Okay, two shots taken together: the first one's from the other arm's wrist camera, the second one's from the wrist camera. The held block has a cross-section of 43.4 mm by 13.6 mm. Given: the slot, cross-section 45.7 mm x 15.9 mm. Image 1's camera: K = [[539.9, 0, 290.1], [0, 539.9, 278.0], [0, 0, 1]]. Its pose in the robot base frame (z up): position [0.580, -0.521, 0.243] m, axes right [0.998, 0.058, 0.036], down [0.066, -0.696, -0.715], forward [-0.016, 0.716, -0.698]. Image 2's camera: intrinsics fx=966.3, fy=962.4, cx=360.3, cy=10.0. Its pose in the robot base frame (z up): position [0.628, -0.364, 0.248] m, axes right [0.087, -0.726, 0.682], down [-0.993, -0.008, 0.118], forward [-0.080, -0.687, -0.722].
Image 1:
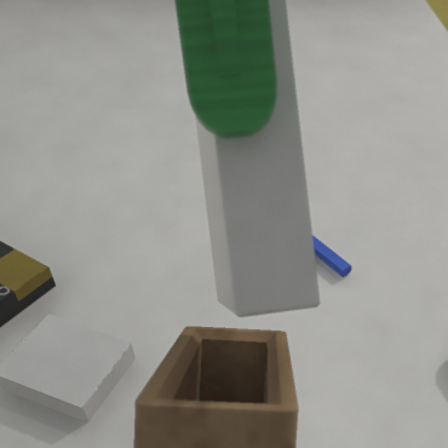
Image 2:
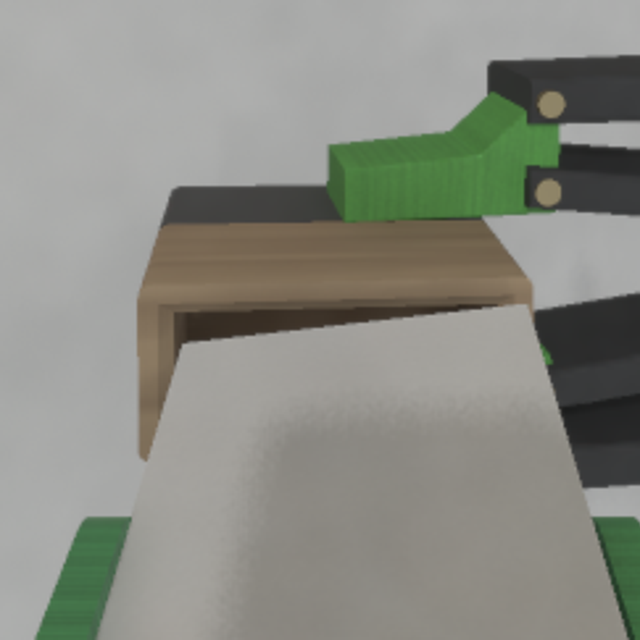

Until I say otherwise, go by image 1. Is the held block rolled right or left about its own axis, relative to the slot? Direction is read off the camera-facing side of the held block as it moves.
right
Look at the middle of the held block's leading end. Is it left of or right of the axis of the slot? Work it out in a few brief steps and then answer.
Leading end at (259, 304), slot at (228, 358)
Gap along the axis ≈ 11.6 mm
Pushed straight in, it lands at (256, 362)
Its miss has a component of 27.6 px right
Scale that way ≈ 4.98 px/mm
Offset = 27.6 / 4.98 = 5.5 mm
=> right
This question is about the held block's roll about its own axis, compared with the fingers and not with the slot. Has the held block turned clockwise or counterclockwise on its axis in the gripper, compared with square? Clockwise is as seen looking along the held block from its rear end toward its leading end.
counterclockwise
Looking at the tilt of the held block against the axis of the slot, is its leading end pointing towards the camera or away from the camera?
towards
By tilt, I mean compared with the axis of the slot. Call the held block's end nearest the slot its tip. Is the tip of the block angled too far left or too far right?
Too far right
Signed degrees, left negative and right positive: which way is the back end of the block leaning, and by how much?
-10°
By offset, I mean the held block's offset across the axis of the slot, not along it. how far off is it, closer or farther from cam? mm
closer, 1.9 mm
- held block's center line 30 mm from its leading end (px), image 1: (241, 152)
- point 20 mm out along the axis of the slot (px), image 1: (233, 260)
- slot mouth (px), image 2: (338, 368)
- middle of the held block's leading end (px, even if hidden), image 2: (360, 367)
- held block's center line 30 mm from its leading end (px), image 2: (360, 557)
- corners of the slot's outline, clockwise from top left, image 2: (172, 317), (500, 309), (497, 416), (172, 429)
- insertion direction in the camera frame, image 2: [-0.11, -0.09, 0.99]
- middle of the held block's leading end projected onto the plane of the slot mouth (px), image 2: (351, 329)
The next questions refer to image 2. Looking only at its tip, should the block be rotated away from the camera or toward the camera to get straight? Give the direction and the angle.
Away from the camera, 9°
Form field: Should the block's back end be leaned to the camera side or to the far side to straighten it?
The back end should be leaned 9° to the camera side.
